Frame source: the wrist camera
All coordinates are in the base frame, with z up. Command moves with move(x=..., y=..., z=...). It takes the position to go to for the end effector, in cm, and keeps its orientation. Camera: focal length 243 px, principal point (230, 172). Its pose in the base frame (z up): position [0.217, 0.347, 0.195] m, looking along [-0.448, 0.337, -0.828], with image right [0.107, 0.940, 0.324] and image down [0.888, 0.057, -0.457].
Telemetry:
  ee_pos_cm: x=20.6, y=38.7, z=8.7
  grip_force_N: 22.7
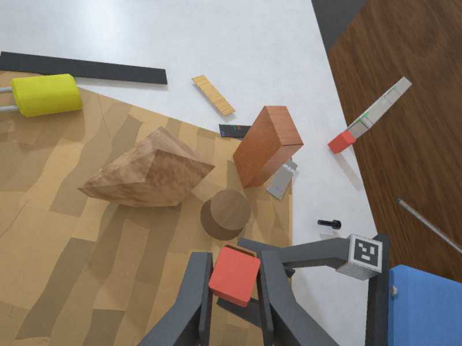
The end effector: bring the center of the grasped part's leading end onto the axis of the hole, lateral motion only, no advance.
move(x=19.7, y=38.8, z=8.6)
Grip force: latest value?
22.7 N
